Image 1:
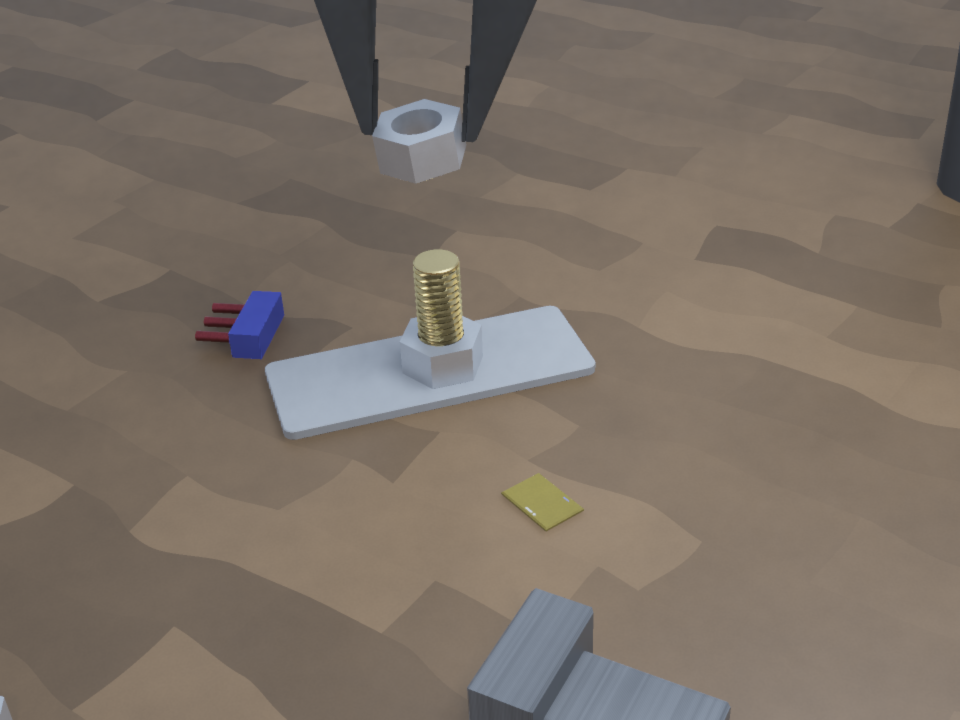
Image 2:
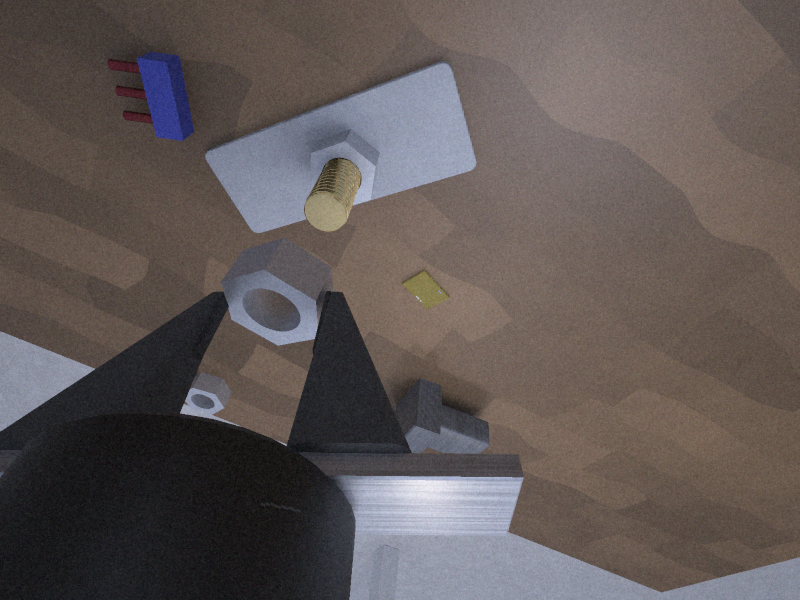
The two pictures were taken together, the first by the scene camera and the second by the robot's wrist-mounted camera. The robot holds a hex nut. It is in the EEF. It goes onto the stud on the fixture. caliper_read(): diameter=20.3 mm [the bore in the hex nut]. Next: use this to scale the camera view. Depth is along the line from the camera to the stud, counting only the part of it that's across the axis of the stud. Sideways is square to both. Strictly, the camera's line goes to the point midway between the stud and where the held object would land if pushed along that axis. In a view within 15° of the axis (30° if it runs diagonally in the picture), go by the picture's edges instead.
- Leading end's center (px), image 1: (423, 159)
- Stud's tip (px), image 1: (436, 260)
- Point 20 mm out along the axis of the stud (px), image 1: (433, 218)
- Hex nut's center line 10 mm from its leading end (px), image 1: (419, 137)
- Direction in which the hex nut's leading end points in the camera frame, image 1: [0.14, 0.77, 0.62]
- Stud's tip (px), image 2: (325, 213)
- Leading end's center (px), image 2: (290, 277)
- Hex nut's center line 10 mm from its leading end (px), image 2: (279, 296)
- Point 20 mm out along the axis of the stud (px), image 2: (313, 238)
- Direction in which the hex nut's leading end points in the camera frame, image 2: [0.21, -0.69, 0.69]
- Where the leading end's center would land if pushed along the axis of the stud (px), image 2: (320, 213)
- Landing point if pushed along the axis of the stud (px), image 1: (430, 260)
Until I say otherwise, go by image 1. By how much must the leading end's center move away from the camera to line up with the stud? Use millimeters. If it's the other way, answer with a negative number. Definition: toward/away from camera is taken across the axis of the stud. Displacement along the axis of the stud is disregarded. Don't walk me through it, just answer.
0
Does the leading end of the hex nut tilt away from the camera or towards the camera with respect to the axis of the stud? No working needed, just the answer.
Away
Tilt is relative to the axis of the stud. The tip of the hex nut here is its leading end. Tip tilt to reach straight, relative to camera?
3° toward the camera.
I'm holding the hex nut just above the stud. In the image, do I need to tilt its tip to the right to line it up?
No
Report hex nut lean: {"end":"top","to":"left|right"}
{"end":"top","to":"left"}
